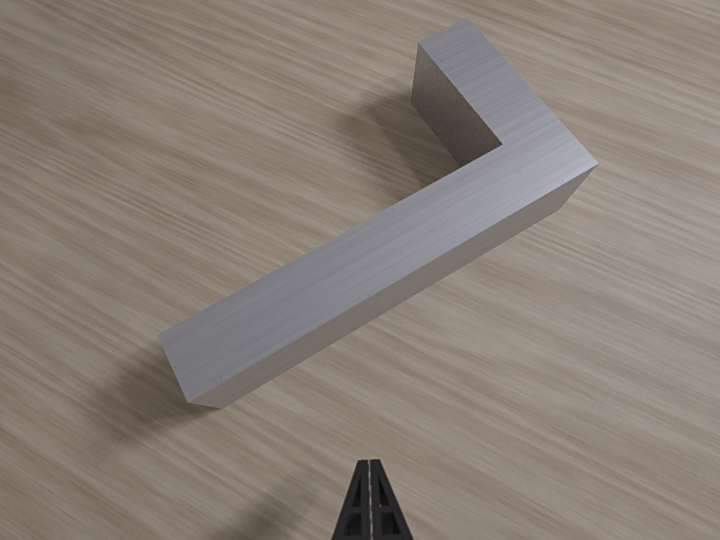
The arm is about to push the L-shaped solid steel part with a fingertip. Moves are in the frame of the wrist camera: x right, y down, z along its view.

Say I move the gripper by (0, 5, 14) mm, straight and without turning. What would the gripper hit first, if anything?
Nothing

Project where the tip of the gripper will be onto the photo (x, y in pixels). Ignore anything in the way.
(369, 468)
